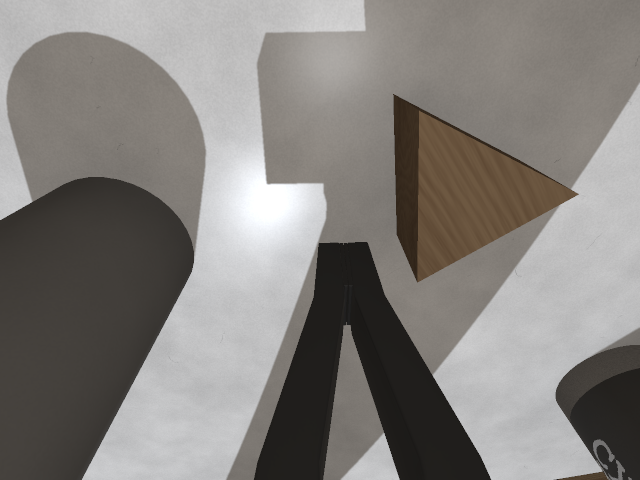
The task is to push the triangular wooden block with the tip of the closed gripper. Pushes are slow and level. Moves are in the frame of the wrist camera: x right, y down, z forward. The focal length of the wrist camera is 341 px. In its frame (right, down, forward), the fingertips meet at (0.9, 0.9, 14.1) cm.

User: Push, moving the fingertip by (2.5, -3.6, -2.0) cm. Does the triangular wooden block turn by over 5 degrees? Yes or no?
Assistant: Yes
